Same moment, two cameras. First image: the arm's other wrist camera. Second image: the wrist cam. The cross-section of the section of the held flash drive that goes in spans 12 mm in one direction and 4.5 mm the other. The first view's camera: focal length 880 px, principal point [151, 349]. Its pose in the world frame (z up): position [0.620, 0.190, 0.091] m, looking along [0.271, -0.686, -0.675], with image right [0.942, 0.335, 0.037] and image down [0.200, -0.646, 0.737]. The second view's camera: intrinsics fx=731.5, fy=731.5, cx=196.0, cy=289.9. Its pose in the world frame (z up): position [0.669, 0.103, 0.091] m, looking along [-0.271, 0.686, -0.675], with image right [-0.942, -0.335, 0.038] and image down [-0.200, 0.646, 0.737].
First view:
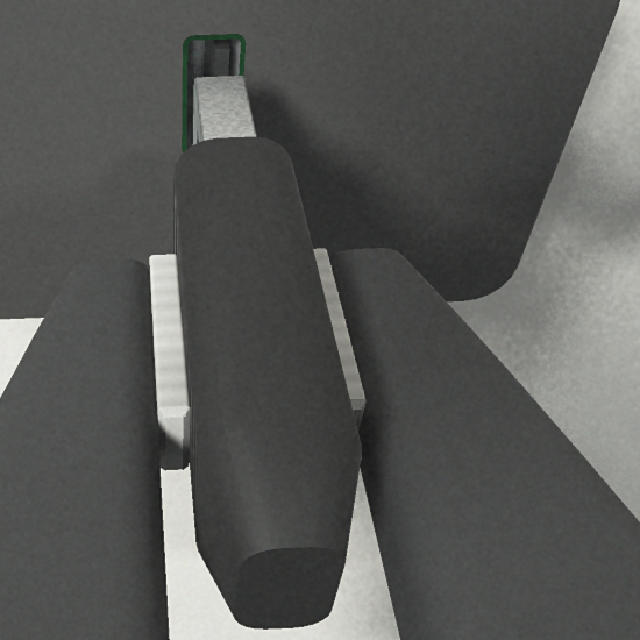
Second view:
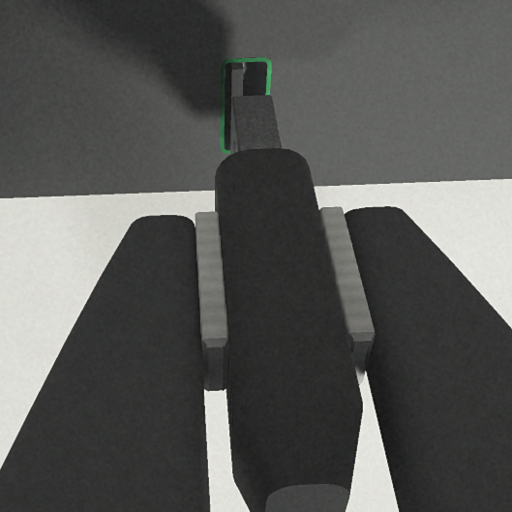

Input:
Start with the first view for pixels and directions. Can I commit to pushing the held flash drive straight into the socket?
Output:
Yes. It's lined up and straight, so guide it straight in.

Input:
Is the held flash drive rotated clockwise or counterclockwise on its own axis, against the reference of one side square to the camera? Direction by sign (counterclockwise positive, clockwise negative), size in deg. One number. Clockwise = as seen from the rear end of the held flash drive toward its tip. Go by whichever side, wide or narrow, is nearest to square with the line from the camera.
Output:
-10
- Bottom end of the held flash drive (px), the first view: [216, 133]
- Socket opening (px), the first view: [212, 98]
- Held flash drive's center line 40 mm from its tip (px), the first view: [272, 496]
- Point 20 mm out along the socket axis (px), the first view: [232, 229]
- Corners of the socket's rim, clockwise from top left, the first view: [187, 40], [240, 38], [234, 150], [186, 152]
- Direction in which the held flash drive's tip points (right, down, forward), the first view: [-0.04, -0.74, 0.68]
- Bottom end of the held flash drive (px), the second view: [249, 139]
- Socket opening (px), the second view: [244, 108]
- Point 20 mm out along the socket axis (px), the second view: [260, 217]
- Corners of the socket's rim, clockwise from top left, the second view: [225, 62], [267, 61], [262, 149], [223, 150]
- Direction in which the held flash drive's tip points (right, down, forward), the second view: [-0.04, -0.74, 0.68]
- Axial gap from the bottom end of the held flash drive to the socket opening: 6.2 mm
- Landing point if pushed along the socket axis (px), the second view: [245, 109]
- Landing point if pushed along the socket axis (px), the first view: [211, 97]
